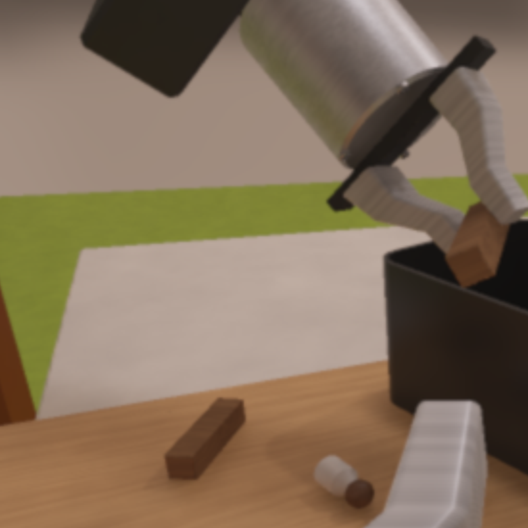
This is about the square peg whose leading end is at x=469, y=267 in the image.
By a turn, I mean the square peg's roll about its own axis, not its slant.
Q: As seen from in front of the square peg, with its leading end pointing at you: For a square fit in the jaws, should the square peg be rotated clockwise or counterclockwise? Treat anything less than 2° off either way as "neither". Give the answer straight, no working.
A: Counterclockwise
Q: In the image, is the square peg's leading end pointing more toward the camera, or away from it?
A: Toward
